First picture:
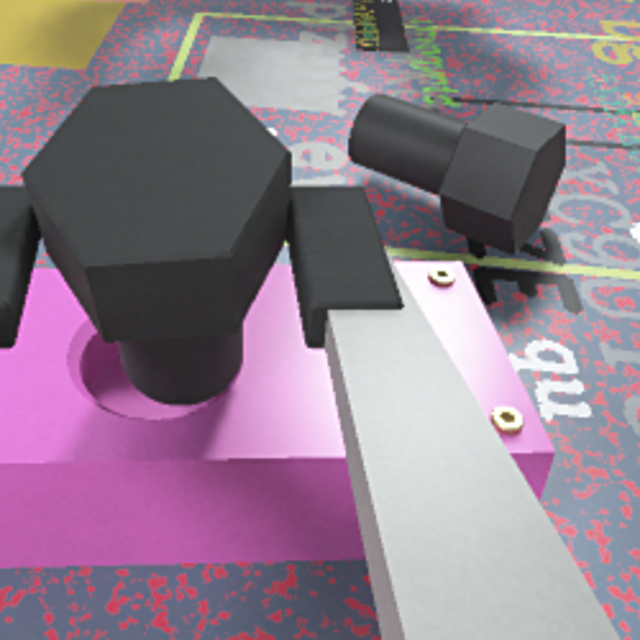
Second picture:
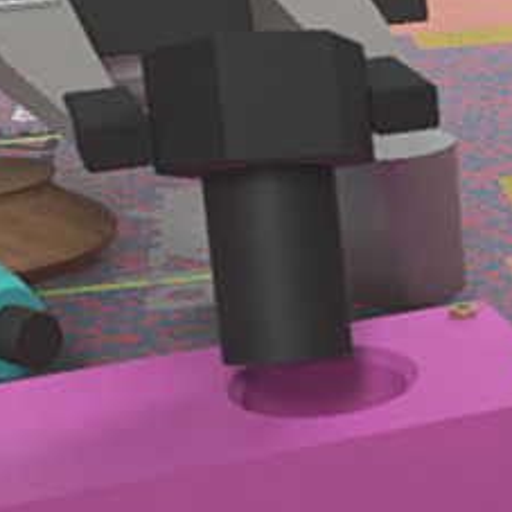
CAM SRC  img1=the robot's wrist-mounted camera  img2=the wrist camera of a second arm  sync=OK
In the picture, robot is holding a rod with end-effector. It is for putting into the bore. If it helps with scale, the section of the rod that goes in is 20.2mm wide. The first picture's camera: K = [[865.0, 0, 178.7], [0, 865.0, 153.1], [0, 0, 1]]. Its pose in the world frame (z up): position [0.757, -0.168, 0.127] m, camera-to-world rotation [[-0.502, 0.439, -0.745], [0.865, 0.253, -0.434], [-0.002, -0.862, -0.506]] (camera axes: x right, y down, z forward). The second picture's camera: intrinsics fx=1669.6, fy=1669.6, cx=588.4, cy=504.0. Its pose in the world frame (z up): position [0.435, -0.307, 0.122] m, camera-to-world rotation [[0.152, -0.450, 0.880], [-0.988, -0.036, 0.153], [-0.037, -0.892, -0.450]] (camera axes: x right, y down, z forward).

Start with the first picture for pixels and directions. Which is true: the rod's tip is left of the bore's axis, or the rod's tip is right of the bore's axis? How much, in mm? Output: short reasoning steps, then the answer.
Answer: Tip at [182, 348], bore at [155, 352]
Gap along the axis ≈ 3.4 mm
Pushed straight in, it lands at [182, 363]
Its miss has a component of 26.9 px right
Scale that way ≈ 5.97 px/mm
Offset = 26.9 / 5.97 = 4.5 mm
Final answer: 4.5 mm right
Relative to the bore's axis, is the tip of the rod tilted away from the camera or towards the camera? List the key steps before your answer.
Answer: If it were straight, the rod would be seen about 47° from end-on
It's seen about 29° from end-on
Its back end leans 47 - 29 = 18° towards the camera, so its tip points away from the camera
Final answer: Away
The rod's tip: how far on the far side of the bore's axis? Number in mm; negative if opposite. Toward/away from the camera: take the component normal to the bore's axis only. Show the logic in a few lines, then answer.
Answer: The first picture: tip at [182, 348], bore at [155, 352]
The second picture: tip at [288, 358], bore at [323, 379]
Let g be the gap along the axis, d the offset away from the first picture's camera, and s the offset to the right in the first picture
s ≈ 4.5 mm
In the first picture it looks 0.6 mm out along the axis: 0.73 g + 0.69 d - 0.01 s = 0.6
In the second picture it looks 3.8 mm out along the axis: 0.93 g - 0.36 d - 0.08 s = 3.8
Solving: g = 3.4 mm, d = -2.7 mm
Final answer: -2.7
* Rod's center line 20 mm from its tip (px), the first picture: [172, 281]
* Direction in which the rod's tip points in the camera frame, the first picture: [0.07, 0.66, 0.75]
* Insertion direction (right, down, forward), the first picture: [0.00, 0.86, 0.51]
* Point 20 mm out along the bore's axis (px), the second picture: [309, 255]
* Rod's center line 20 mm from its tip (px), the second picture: [274, 228]
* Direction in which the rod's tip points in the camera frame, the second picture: [0.08, 0.99, 0.14]
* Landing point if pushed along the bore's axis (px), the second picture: [290, 378]
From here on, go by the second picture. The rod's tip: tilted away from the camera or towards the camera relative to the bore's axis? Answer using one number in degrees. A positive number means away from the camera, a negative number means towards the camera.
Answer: -19
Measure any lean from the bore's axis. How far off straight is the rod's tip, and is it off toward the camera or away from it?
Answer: 19°, toward the camera
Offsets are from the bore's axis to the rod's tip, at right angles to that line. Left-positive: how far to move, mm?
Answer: -4.9 mm
